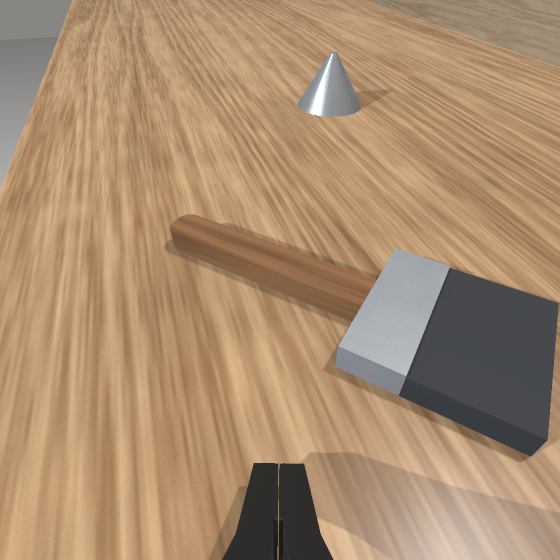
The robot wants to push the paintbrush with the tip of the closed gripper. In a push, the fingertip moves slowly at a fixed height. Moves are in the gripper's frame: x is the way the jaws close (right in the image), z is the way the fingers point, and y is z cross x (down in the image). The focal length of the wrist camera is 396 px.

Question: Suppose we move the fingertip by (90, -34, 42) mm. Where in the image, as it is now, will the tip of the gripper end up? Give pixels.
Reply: (508, 341)

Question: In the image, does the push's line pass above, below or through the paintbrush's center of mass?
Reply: Below it

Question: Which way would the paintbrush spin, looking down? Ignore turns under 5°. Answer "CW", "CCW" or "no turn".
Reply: CCW

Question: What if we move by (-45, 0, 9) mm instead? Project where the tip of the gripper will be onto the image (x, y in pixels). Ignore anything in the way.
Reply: (138, 463)

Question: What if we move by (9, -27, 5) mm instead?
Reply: (308, 387)

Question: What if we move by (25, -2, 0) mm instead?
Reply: (362, 475)

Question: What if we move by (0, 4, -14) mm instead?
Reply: (278, 526)
